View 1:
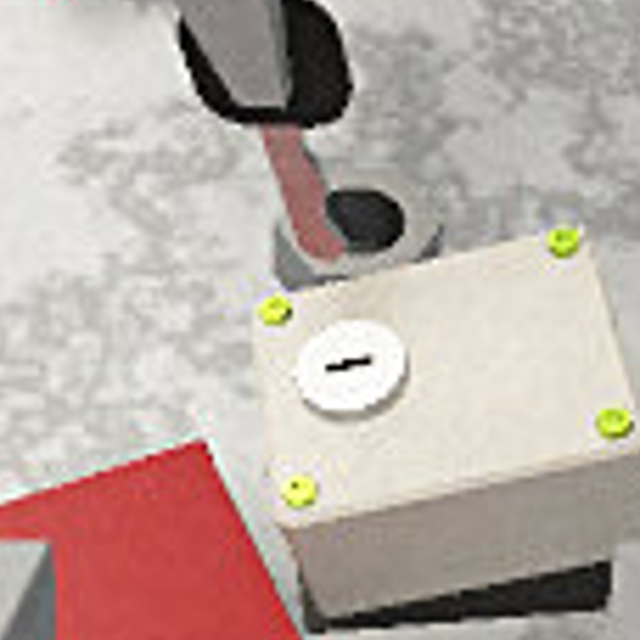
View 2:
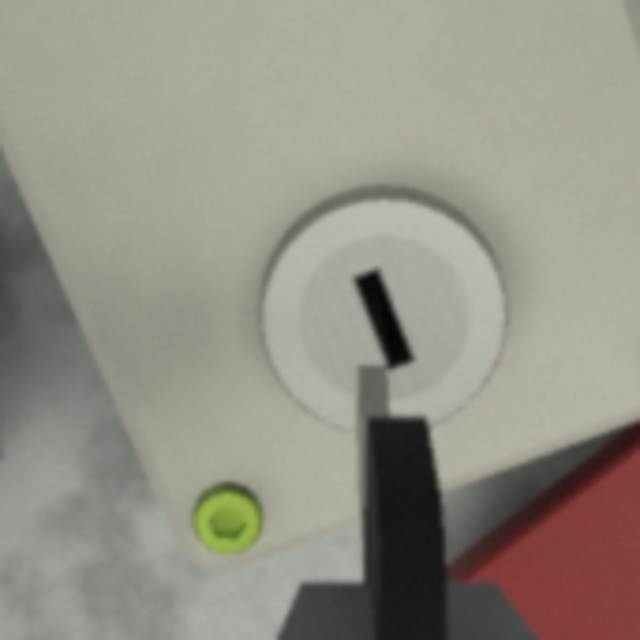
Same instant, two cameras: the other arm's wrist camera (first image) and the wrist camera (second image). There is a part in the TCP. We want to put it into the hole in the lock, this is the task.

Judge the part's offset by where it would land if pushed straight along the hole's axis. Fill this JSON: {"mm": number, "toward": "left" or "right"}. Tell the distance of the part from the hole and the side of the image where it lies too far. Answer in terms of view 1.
{"mm": 2, "toward": "right"}
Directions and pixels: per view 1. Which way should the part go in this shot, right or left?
It should go left.
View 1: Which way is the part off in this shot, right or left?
It's off to the right.
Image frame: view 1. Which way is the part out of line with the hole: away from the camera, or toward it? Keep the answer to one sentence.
It is out of line away from the camera.
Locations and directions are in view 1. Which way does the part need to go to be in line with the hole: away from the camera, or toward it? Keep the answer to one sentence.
It needs to go toward the camera.
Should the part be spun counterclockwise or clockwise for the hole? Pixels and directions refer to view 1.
Counterclockwise
